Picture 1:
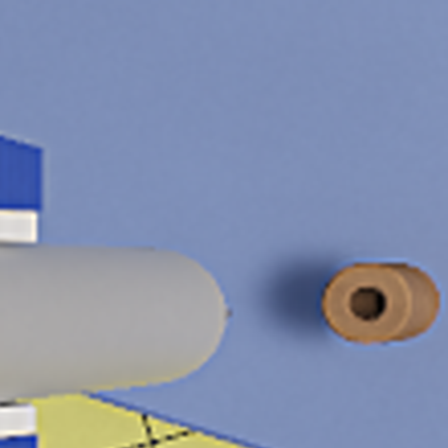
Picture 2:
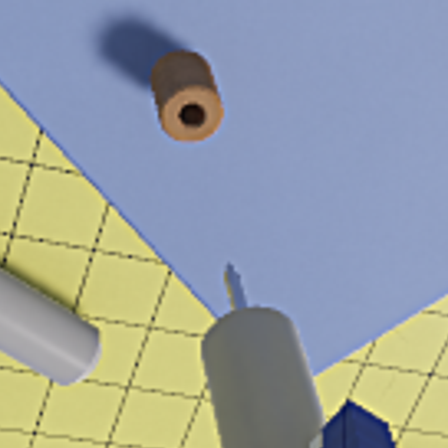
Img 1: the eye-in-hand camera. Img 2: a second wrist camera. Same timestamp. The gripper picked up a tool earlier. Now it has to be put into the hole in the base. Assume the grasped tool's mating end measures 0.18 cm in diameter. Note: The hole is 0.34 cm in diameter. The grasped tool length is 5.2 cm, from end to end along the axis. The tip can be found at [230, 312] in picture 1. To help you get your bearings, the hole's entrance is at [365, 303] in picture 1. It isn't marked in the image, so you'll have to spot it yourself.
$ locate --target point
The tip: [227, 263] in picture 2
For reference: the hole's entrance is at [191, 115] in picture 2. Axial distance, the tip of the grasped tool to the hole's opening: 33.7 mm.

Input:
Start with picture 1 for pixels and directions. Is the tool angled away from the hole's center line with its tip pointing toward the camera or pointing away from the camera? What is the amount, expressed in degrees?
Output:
0°

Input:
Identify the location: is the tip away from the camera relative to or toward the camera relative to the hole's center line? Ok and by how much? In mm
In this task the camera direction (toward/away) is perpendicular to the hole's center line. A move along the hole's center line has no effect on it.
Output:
Away, 0.4 mm
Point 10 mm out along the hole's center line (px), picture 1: [331, 304]
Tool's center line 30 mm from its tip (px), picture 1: [54, 320]
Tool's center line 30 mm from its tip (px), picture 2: [274, 438]
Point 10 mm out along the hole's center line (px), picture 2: [202, 155]
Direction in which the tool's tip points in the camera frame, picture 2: [-0.18, -0.62, 0.76]
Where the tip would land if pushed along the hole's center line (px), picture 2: [188, 116]
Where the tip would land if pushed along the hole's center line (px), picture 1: [361, 306]
